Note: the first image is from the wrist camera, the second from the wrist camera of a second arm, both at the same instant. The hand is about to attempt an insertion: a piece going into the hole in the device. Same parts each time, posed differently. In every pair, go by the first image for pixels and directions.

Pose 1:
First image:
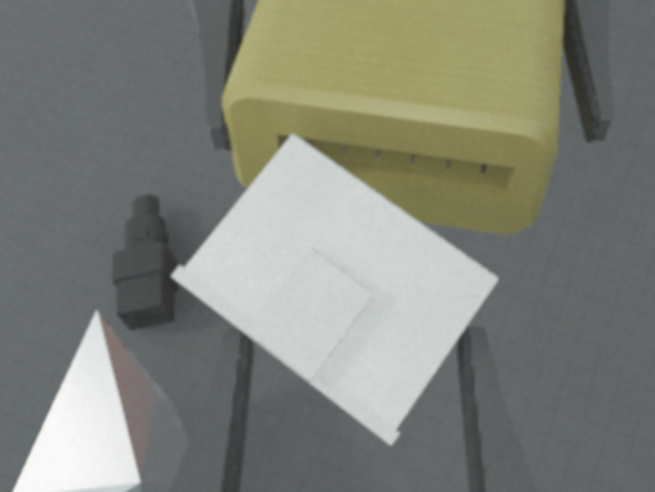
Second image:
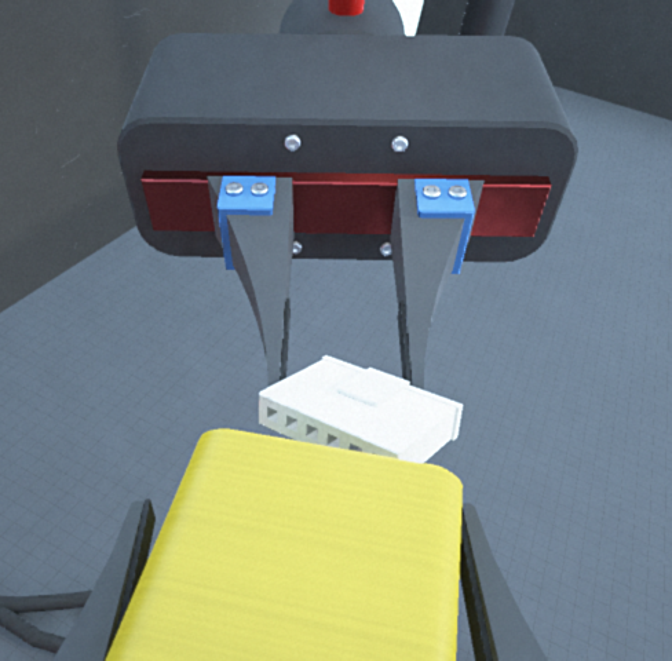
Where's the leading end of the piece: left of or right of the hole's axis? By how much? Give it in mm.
1 mm right
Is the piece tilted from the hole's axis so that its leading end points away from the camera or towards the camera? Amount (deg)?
21 degrees towards
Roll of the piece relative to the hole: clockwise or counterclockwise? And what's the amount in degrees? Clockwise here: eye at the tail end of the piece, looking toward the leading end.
7 degrees clockwise
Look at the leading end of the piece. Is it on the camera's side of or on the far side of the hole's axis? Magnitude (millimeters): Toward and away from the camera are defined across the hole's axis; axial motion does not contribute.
3 mm to the camera's side
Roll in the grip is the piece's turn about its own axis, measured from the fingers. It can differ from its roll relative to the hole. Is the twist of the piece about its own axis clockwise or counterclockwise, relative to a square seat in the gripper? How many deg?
3 degrees counterclockwise
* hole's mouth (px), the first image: [393, 167]
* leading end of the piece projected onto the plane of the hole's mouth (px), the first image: [402, 159]
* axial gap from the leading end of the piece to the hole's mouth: 10 mm

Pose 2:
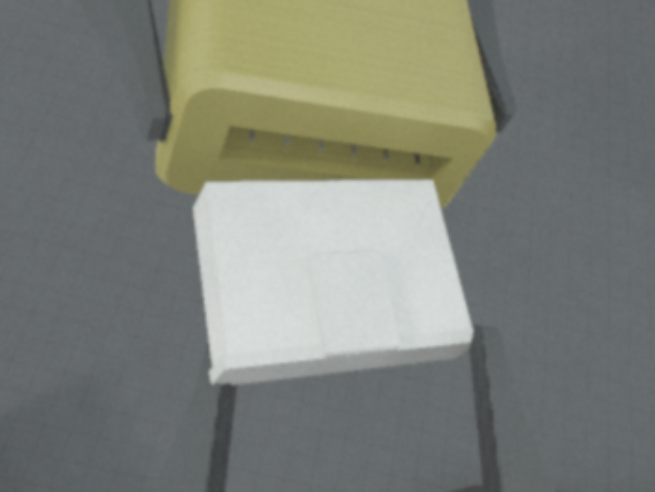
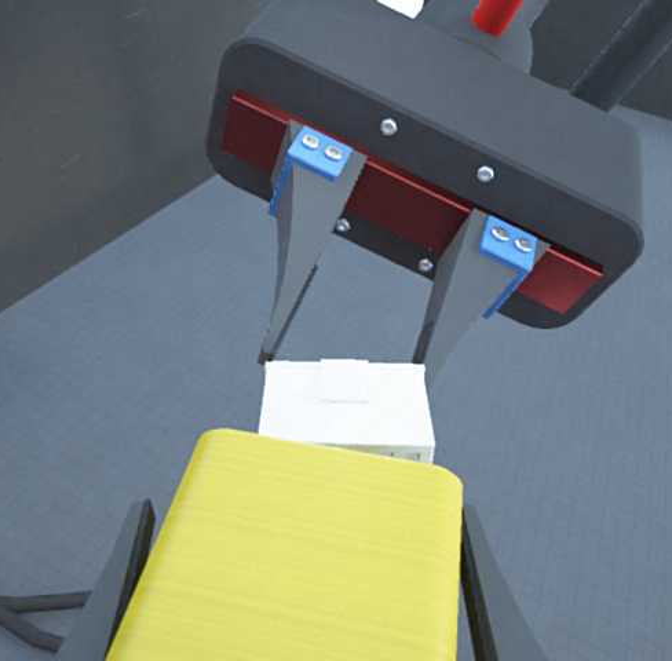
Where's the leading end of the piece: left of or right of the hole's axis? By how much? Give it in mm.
4 mm left
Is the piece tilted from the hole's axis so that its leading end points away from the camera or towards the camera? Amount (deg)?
10 degrees towards
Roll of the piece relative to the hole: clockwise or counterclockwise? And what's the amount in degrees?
1 degree clockwise
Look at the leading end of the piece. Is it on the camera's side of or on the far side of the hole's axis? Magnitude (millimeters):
2 mm to the camera's side
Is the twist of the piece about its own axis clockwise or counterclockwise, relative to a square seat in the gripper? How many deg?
22 degrees clockwise
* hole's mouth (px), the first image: [338, 158]
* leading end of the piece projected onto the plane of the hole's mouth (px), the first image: [315, 154]
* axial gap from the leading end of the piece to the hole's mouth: 8 mm

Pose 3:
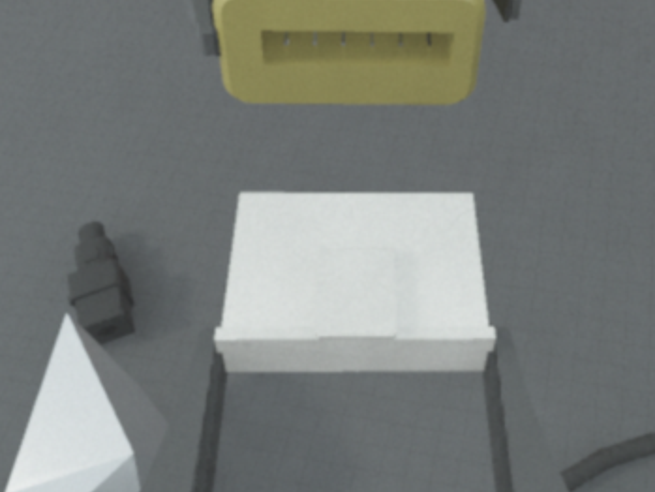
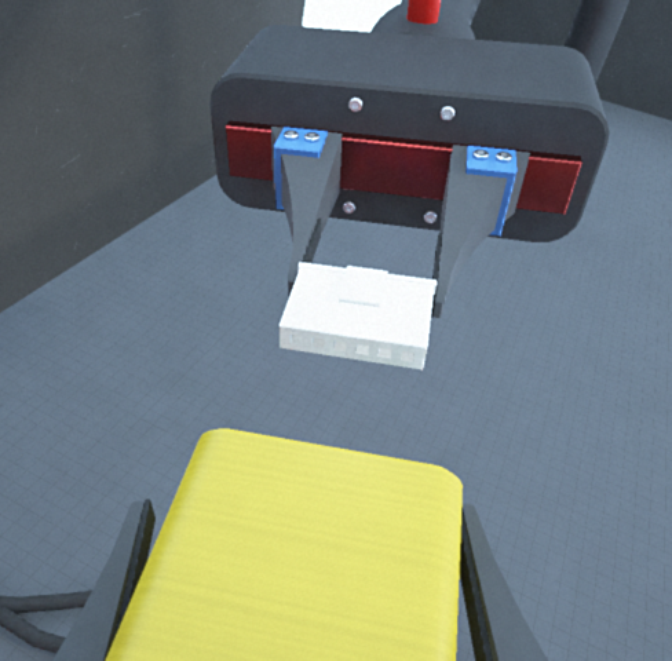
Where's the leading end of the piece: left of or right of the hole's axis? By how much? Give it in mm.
0 mm
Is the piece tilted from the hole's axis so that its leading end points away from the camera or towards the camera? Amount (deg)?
0 degrees
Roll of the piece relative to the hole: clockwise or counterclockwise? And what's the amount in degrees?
0 degrees
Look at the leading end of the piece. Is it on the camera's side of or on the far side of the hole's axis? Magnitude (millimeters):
0 mm
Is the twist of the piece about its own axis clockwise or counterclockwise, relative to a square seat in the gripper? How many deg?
0 degrees
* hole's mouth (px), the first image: [357, 48]
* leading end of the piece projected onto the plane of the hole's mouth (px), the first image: [357, 48]
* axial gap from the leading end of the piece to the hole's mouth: 43 mm

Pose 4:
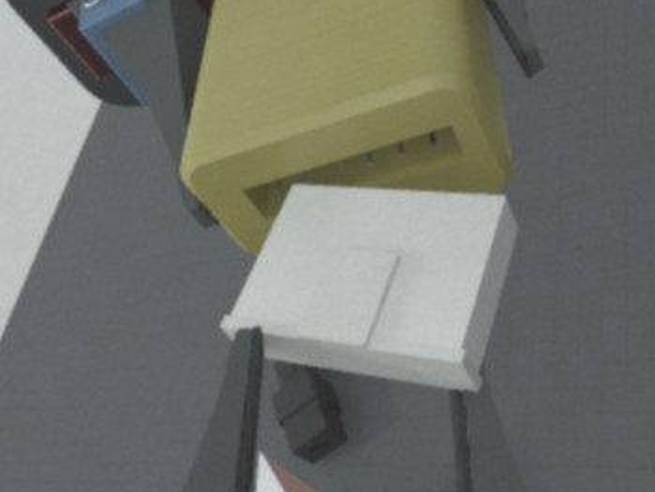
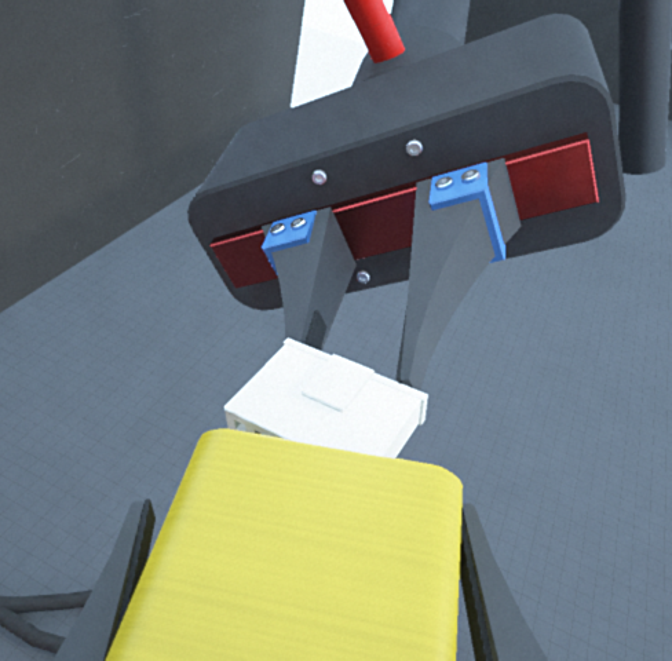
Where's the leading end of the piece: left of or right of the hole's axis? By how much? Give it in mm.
8 mm right
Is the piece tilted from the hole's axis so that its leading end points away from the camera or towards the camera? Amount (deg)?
8 degrees towards
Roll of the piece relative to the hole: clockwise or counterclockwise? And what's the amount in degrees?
3 degrees clockwise
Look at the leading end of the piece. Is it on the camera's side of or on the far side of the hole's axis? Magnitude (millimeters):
1 mm to the camera's side
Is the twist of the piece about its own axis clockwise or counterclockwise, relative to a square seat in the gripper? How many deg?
23 degrees counterclockwise
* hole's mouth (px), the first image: [353, 175]
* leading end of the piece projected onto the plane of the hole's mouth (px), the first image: [400, 169]
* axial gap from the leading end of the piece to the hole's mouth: 8 mm

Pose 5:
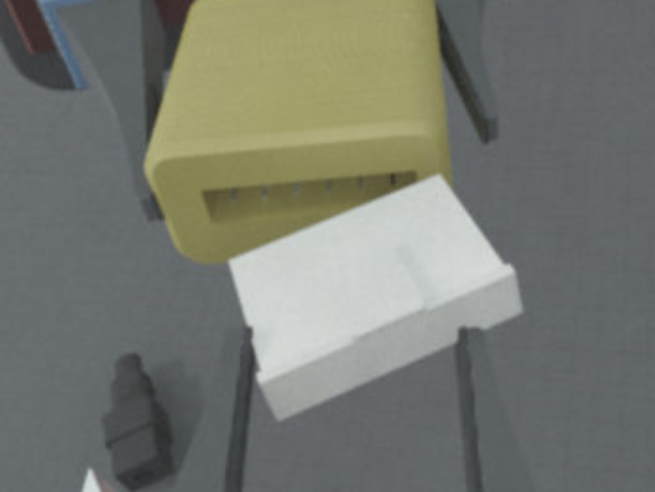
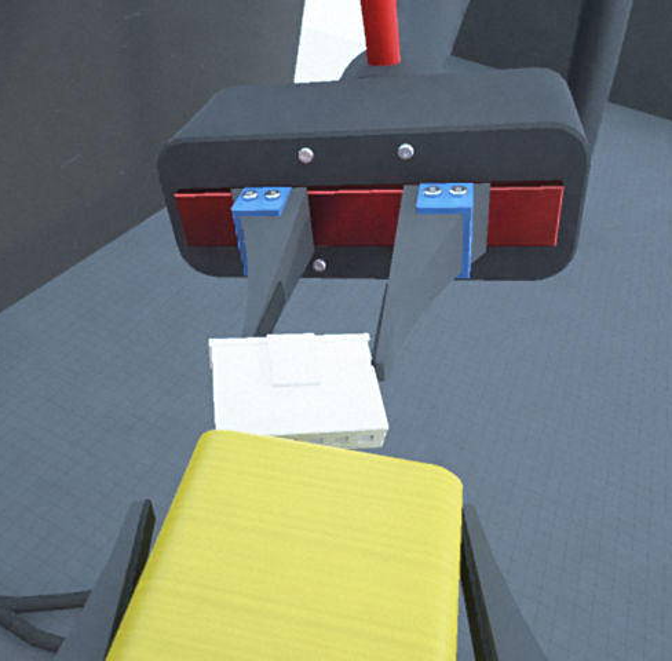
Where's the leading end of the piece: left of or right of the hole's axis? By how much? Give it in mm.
6 mm right
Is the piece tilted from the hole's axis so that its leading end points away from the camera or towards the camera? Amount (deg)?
11 degrees away
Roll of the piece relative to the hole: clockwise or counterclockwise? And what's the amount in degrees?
5 degrees counterclockwise
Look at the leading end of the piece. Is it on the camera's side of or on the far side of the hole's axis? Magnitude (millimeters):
1 mm to the camera's side
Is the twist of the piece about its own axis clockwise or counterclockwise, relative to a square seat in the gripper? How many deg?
15 degrees counterclockwise
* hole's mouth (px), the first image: [311, 198]
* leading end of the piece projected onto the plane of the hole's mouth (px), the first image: [343, 194]
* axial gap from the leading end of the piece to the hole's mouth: 10 mm

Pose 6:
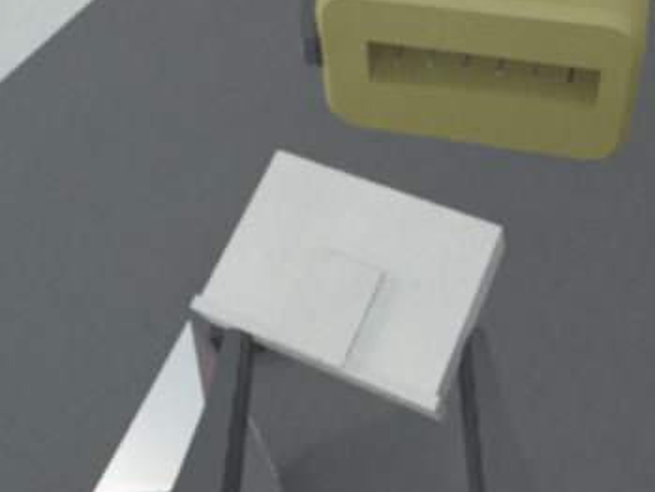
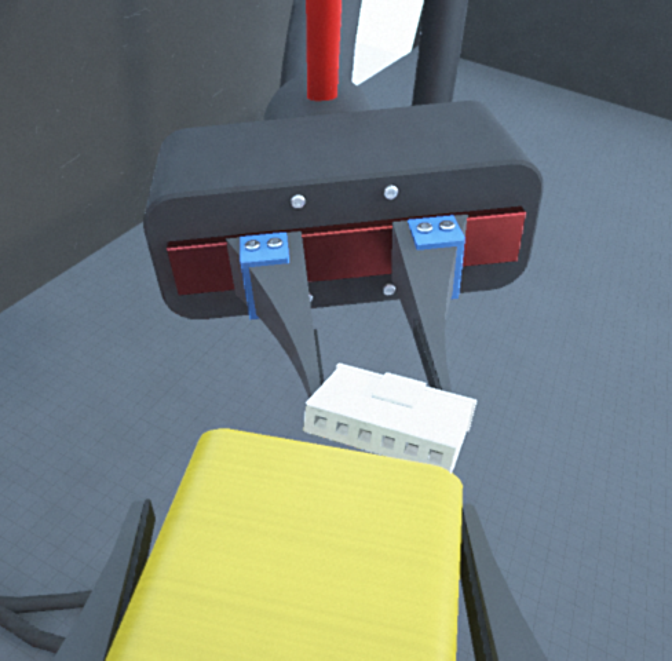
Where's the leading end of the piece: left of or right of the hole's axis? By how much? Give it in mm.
8 mm left
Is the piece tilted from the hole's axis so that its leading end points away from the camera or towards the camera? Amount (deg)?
24 degrees towards
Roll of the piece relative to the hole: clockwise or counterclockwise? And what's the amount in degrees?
0 degrees
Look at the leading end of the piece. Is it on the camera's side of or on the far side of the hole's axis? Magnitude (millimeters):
12 mm to the far side
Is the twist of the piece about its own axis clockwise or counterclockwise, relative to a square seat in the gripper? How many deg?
13 degrees counterclockwise
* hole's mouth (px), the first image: [479, 76]
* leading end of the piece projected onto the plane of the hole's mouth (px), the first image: [421, 110]
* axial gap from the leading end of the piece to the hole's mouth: 22 mm
